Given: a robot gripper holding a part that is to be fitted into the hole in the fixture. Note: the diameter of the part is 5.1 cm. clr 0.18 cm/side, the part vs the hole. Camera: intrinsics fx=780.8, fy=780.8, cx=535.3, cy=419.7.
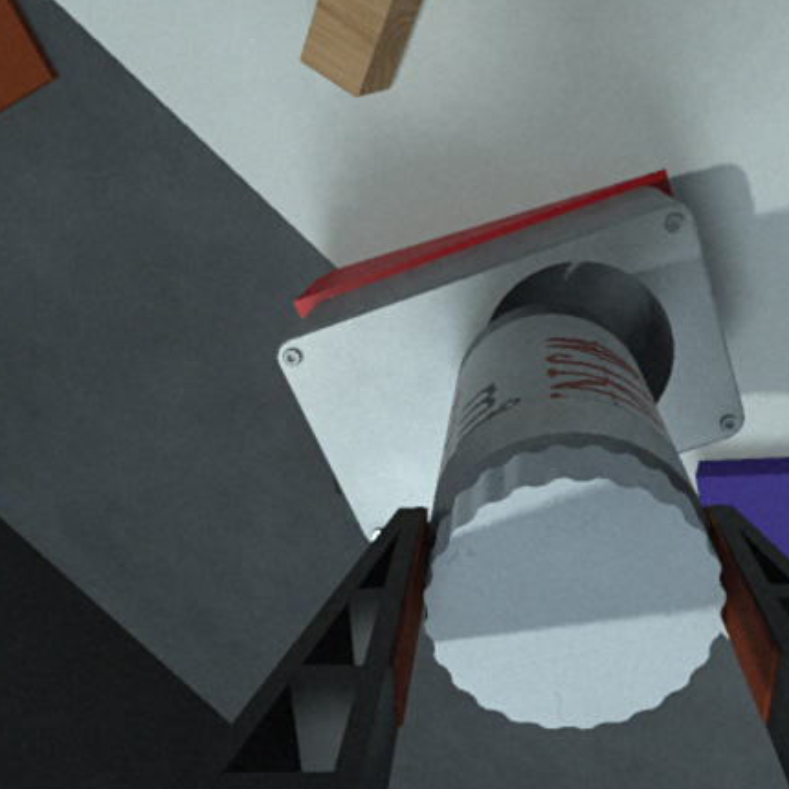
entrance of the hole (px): (578, 357)
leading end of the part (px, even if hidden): (547, 389)
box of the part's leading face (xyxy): [464, 308, 630, 464]
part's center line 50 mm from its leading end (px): (557, 467)
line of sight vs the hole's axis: 19°
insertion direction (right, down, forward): [-0.03, -0.38, 0.92]
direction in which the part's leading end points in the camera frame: [-0.03, -0.38, 0.92]
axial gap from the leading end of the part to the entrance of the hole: 4.1 mm
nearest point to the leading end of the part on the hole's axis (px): (579, 362)
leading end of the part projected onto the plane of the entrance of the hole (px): (547, 384)
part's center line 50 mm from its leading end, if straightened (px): (557, 467)

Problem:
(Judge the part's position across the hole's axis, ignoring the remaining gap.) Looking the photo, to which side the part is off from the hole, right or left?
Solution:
Left

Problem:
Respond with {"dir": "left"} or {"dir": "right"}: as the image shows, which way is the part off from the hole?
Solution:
{"dir": "left"}

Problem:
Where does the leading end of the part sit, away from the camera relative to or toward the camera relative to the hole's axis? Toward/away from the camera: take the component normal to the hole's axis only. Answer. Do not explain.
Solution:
away

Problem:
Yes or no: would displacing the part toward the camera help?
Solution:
Yes
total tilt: 0°
